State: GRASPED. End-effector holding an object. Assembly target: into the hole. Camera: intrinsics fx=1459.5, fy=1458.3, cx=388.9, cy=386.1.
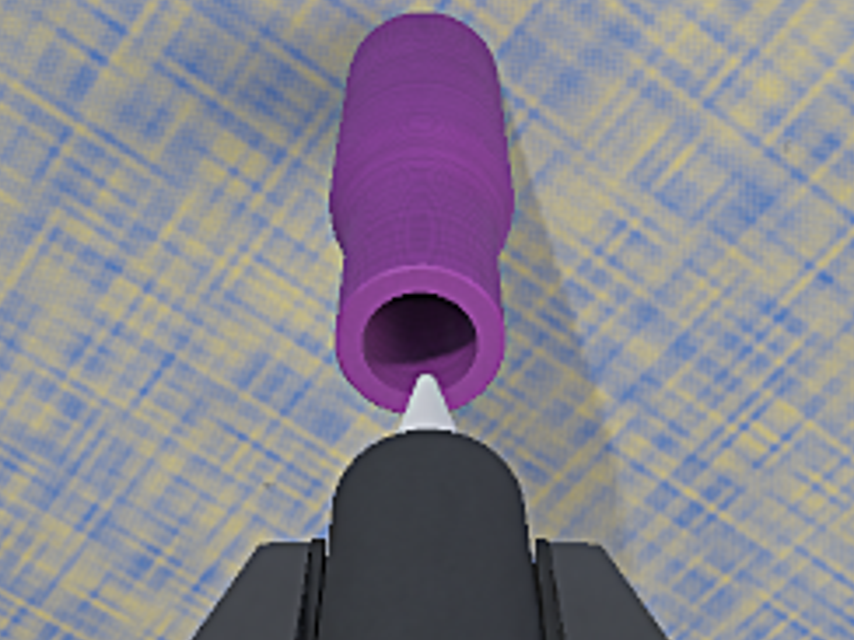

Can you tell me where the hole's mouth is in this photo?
[419, 344]
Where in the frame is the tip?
[426, 383]
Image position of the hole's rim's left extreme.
[361, 343]
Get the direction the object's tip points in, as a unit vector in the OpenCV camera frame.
[0.02, -0.42, 0.91]
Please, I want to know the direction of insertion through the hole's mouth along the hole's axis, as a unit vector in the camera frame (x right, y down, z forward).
[0.02, -0.50, 0.87]
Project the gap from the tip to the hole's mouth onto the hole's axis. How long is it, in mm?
27.1 mm
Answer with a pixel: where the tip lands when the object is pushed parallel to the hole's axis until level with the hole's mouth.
[427, 257]
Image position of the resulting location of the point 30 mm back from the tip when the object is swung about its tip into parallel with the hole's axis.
[426, 588]
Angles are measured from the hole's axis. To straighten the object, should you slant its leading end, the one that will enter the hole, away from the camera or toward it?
toward
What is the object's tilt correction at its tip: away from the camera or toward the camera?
The tip needs 5.4° toward the camera.
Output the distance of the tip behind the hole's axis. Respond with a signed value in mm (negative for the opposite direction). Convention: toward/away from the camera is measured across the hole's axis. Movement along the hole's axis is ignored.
-10.5
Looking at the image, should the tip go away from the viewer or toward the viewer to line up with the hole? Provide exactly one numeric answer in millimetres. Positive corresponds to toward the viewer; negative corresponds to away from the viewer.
-10.5
